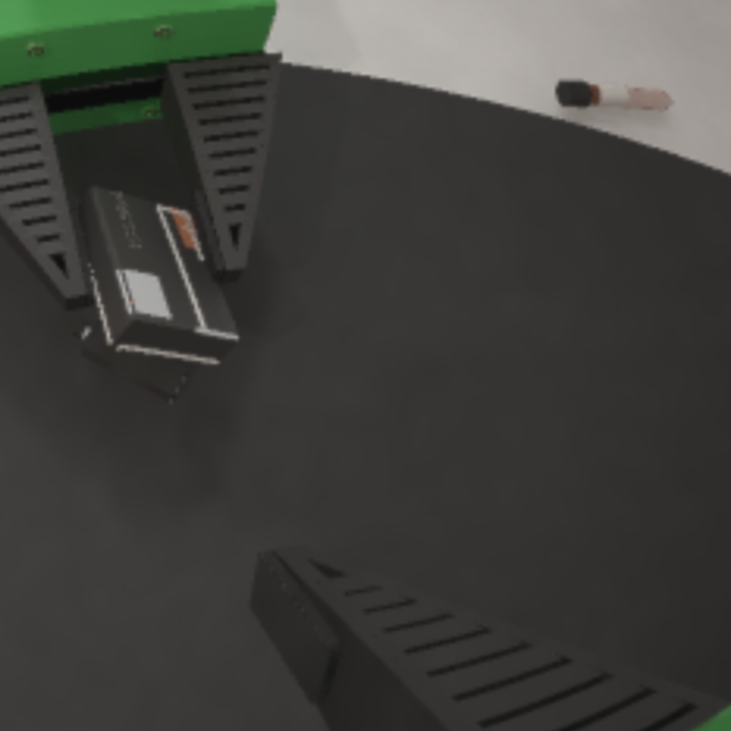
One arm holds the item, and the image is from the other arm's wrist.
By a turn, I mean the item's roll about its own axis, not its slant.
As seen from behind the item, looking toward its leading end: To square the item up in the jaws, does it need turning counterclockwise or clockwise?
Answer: clockwise
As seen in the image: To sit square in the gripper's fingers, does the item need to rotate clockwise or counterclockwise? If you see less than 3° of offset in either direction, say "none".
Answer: counterclockwise
